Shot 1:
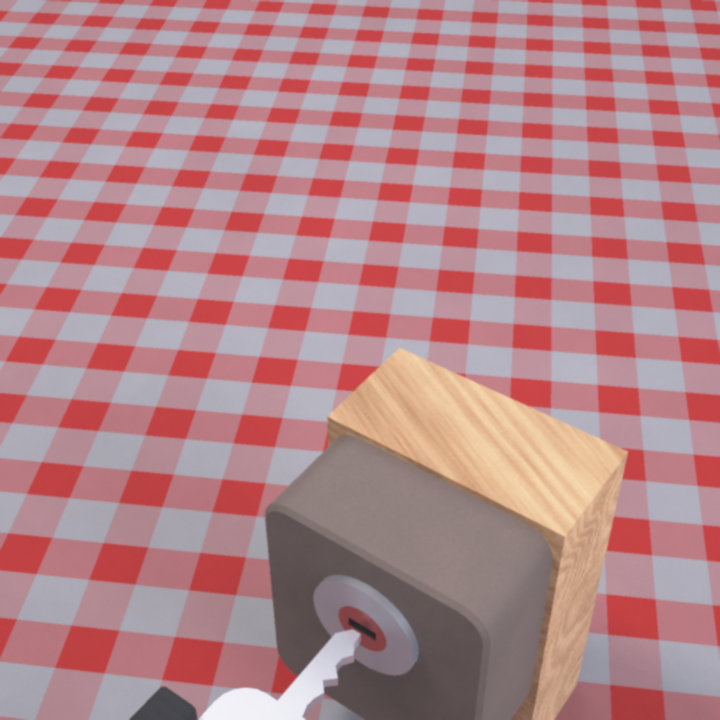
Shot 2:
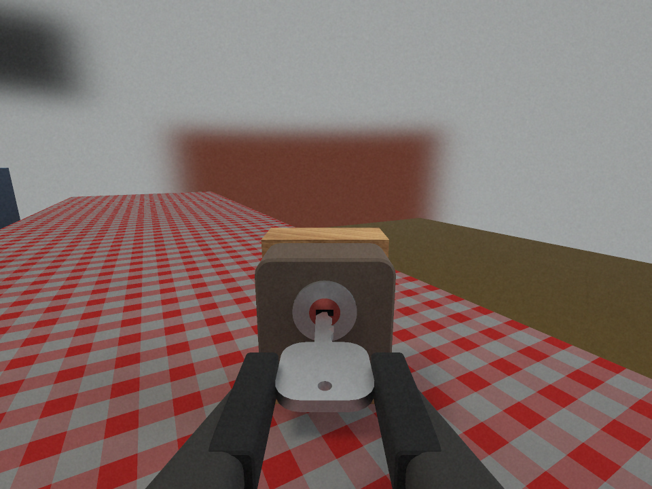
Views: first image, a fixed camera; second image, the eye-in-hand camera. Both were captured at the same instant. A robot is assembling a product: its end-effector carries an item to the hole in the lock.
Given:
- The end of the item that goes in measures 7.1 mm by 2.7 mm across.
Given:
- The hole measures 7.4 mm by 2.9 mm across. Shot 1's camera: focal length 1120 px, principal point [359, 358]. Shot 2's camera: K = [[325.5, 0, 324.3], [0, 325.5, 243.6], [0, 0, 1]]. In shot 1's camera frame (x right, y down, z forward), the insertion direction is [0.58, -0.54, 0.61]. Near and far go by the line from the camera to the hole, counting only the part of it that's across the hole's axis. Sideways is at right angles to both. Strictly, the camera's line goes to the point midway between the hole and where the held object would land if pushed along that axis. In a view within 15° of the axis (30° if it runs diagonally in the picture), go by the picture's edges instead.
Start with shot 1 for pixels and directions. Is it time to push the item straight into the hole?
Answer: Yes. It's lined up and straight, so guide it straight in.
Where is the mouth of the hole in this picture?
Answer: [362, 628]
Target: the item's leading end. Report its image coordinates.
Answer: [356, 635]
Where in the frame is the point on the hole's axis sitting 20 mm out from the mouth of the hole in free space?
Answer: [307, 693]
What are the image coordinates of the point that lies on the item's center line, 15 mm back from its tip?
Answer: [315, 684]
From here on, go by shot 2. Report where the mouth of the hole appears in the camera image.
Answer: [324, 312]
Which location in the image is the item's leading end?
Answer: [324, 315]
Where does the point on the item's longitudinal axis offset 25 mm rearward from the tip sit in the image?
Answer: [324, 349]
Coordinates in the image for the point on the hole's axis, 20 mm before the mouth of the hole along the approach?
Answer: [324, 337]
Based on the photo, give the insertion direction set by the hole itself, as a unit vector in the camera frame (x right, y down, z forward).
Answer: [0.00, -0.24, 0.97]
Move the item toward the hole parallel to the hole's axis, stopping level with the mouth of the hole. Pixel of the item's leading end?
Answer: [324, 312]
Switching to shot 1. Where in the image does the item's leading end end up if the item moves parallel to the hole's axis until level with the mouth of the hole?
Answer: [362, 628]
